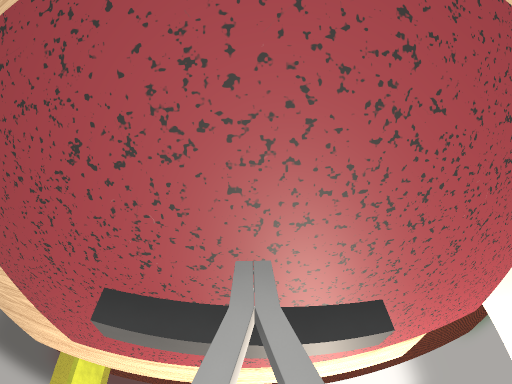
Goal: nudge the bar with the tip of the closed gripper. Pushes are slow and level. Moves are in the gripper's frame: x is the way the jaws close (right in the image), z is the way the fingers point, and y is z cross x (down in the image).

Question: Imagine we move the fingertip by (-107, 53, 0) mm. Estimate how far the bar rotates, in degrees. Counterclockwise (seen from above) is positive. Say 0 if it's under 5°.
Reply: 10

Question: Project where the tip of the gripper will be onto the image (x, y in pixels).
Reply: (116, 307)

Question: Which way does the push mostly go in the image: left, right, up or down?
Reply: left

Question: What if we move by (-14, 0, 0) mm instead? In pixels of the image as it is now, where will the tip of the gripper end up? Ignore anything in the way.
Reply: (227, 271)

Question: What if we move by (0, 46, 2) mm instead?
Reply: (254, 310)
